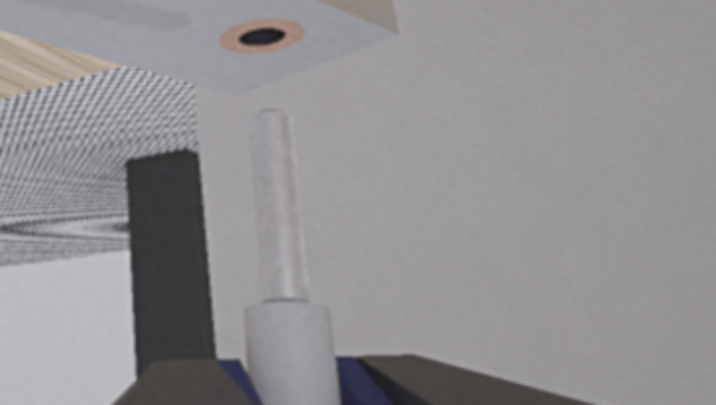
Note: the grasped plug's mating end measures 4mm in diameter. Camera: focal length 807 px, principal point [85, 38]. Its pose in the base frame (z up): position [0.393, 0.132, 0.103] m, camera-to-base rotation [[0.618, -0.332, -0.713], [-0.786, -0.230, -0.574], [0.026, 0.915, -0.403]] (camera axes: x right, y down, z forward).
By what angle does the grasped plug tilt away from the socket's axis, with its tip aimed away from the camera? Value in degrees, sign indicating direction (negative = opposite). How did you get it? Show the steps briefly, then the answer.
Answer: If it were straight, the grasped plug would be seen about 72° from end-on
It's seen about 67° from end-on
Its back end leans 72 - 67 = 5° nearer to the camera, so its tip points further from the camera
Answer: +5

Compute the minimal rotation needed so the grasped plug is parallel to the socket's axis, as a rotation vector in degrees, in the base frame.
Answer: [6, -2, 0]

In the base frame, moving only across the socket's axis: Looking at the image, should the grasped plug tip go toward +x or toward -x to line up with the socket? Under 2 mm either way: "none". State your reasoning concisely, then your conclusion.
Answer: Move to the right ≈ 0.2 mm, along [0.79, -0.61, 0.00]
Move further from the camera ≈ -0.5 mm, along [-0.61, -0.79, 0.00]
x: 0.2 × 0.79 + -0.5 × -0.61 = 0.5 mm
Answer: none

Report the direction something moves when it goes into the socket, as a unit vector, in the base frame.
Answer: [0.00, 0.00, -1.00]

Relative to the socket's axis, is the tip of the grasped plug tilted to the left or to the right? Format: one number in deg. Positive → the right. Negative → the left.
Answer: +2
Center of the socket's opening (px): [261, 36]
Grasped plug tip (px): [269, 114]
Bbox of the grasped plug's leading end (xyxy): [254, 108, 284, 119]
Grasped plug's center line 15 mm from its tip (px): [283, 274]
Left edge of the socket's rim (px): [238, 39]
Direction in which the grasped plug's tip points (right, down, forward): [0.03, -0.88, 0.48]
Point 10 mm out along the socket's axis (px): [274, 134]
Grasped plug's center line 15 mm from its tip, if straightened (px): [289, 276]
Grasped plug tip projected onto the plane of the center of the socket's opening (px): [260, 39]
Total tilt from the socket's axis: 6°
